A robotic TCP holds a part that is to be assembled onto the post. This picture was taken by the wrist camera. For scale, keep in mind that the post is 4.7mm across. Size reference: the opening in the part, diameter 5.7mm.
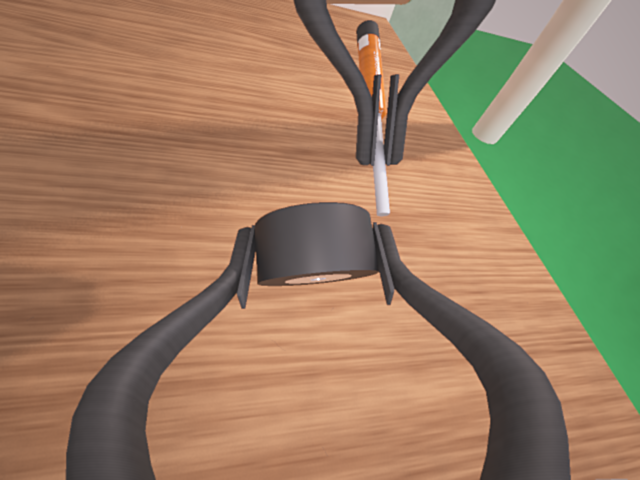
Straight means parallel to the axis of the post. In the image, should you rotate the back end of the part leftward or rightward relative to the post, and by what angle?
Leftward, 4°

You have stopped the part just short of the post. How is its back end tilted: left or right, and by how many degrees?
Right, 4°

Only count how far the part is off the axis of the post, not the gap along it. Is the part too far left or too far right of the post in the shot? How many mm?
Left, 26.3 mm

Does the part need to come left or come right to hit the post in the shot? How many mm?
Right, 26.3 mm
